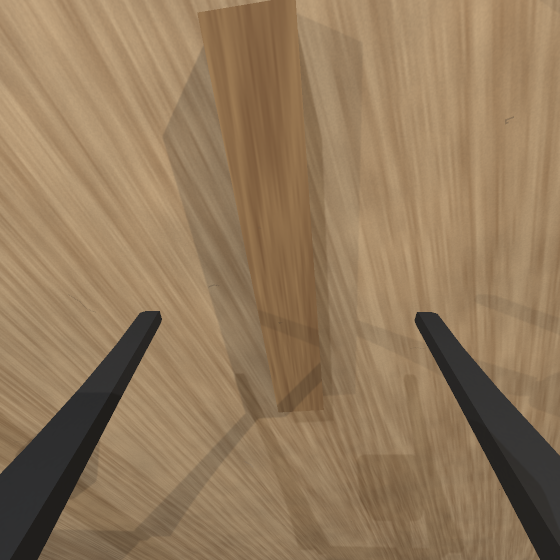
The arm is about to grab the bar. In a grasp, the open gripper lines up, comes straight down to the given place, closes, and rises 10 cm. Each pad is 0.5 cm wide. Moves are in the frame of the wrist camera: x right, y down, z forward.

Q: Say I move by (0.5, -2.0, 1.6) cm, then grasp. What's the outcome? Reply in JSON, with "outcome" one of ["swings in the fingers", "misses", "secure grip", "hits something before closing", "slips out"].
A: {"outcome": "secure grip"}

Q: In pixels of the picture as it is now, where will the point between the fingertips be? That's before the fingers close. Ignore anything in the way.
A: (297, 265)
